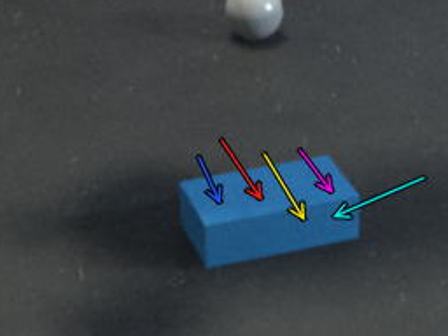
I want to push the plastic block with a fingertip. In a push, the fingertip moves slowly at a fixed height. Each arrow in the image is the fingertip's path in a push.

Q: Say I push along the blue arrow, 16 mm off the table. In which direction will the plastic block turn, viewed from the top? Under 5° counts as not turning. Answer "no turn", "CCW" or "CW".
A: CCW
